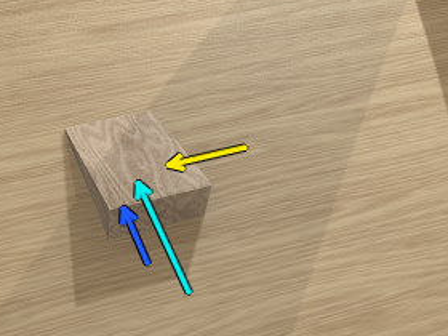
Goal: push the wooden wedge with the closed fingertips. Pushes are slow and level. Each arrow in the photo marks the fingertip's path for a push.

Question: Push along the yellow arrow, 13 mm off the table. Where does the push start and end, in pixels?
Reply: From [244, 147] to [169, 165]

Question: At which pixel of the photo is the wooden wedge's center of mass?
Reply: [138, 175]

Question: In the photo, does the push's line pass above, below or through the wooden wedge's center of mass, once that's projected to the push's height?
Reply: Through it

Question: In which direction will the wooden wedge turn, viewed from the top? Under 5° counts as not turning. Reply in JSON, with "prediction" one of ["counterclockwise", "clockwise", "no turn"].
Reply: {"prediction": "no turn"}
